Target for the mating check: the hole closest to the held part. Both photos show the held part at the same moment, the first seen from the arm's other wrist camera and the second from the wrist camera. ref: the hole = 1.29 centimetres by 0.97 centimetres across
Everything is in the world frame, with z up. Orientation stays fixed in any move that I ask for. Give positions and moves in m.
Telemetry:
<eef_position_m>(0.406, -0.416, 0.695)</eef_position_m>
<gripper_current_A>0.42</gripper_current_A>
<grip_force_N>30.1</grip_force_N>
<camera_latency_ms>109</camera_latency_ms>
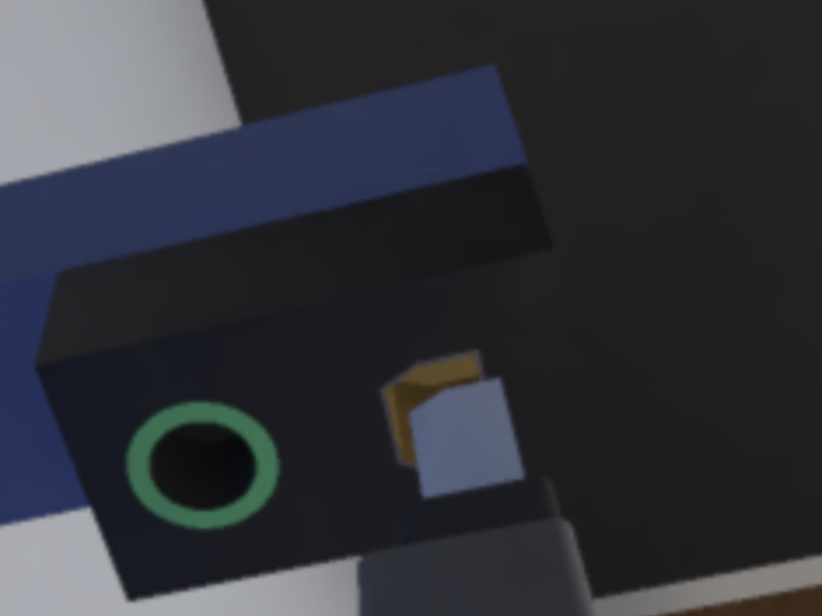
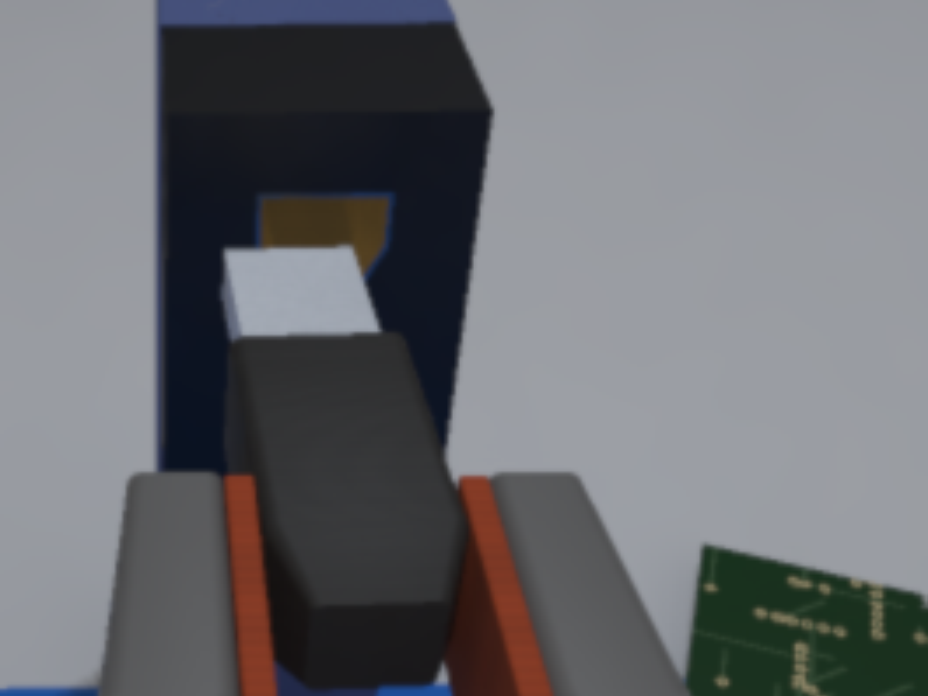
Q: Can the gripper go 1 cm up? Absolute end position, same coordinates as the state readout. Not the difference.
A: (0.406, -0.416, 0.705)
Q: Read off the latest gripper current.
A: 0.42 A
